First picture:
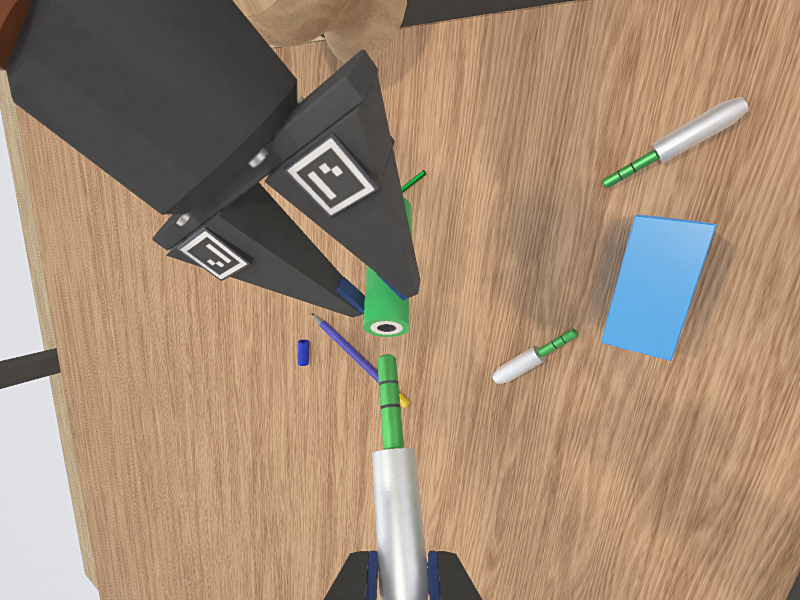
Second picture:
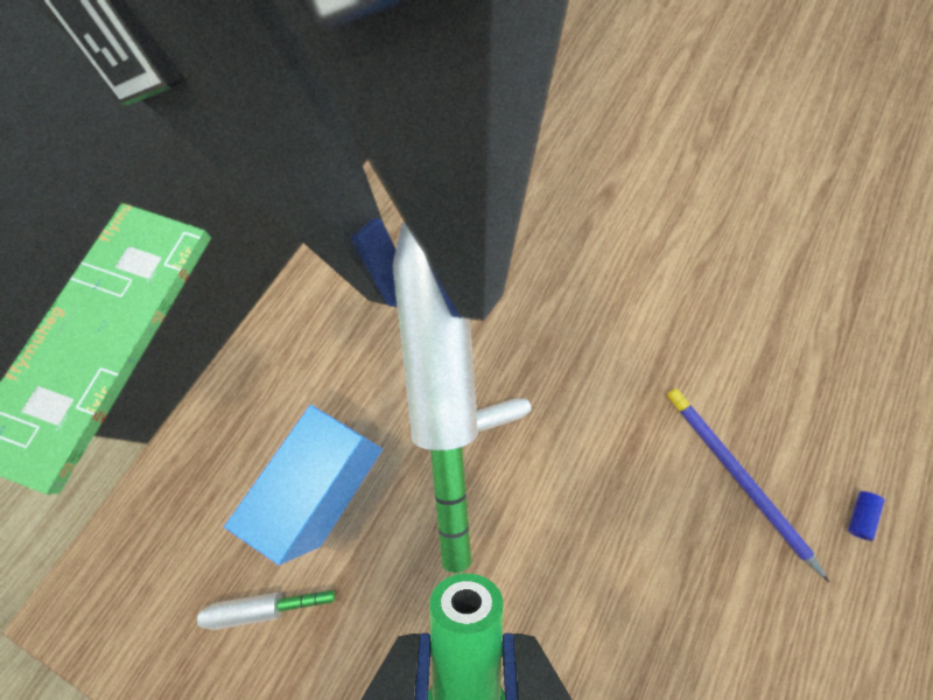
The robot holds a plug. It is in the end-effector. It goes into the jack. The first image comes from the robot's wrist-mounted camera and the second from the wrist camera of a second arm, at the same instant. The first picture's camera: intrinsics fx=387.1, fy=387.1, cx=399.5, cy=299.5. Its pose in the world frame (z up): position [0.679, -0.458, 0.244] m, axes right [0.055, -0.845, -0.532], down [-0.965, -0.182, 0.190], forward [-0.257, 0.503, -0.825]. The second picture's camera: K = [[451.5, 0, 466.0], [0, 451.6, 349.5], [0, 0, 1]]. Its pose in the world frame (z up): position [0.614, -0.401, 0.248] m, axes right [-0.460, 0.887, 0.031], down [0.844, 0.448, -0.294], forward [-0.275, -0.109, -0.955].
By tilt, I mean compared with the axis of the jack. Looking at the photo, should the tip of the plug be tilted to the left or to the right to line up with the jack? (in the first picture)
To the right.

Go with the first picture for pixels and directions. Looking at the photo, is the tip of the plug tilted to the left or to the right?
To the left.

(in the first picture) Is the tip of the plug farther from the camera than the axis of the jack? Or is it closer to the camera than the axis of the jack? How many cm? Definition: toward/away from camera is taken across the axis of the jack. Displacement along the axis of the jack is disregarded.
closer, 0.29 cm

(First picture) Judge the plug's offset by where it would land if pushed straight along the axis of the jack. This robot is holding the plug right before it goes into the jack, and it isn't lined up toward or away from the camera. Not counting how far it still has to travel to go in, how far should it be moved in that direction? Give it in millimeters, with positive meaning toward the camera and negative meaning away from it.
-2.9 mm

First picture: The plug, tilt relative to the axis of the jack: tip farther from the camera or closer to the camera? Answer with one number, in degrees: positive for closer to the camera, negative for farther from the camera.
-0.2
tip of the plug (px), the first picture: [386, 356]
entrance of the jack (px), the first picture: [386, 328]
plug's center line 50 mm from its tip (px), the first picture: [399, 529]
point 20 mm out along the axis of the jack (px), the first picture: [385, 383]
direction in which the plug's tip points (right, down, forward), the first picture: [-0.09, -0.88, 0.47]
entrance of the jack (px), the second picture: [466, 601]
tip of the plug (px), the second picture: [457, 565]
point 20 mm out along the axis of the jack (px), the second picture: [466, 526]
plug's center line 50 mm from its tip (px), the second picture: [436, 335]
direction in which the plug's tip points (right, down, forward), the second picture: [0.07, 0.97, 0.24]
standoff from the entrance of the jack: 1.17 cm
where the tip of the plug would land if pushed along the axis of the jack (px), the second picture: [457, 609]
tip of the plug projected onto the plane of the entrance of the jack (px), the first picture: [387, 324]

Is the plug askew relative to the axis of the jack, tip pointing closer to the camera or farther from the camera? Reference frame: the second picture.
closer

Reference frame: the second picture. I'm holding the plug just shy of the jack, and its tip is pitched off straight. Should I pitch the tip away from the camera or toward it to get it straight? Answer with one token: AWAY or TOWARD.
AWAY
